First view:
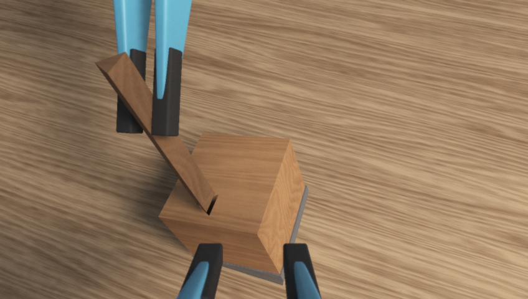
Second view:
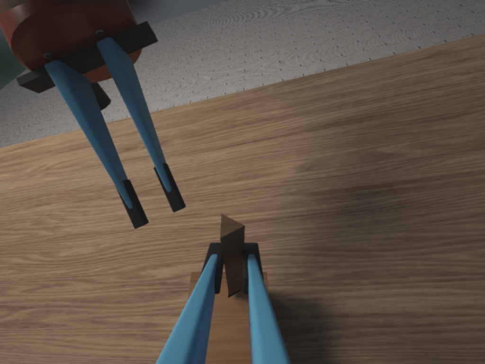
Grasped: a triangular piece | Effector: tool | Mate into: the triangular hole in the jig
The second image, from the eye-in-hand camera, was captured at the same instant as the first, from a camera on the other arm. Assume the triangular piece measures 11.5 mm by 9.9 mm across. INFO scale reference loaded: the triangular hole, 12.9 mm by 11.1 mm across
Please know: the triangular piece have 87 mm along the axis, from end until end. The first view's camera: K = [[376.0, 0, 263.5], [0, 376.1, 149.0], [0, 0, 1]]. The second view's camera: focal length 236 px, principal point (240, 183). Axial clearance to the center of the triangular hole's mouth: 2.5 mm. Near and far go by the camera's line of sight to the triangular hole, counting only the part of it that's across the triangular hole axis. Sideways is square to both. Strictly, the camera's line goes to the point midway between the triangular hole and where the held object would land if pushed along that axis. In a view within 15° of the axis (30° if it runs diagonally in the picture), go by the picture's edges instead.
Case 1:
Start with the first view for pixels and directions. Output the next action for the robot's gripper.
It's lined up and straight, so guide it straight in.
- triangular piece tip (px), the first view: (205, 201)
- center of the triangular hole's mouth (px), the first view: (207, 204)
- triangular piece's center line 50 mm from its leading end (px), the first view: (160, 136)
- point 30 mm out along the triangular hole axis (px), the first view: (183, 168)
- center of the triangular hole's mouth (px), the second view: (233, 288)
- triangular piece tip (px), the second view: (233, 287)
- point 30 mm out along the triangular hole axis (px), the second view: (232, 274)
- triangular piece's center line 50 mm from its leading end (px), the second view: (231, 259)
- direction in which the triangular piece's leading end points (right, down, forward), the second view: [0.00, 0.63, 0.78]
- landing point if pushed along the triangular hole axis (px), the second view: (234, 288)
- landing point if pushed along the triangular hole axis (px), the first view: (206, 204)
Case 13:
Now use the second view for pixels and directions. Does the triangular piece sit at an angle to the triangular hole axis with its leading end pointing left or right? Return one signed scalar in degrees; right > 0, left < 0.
0
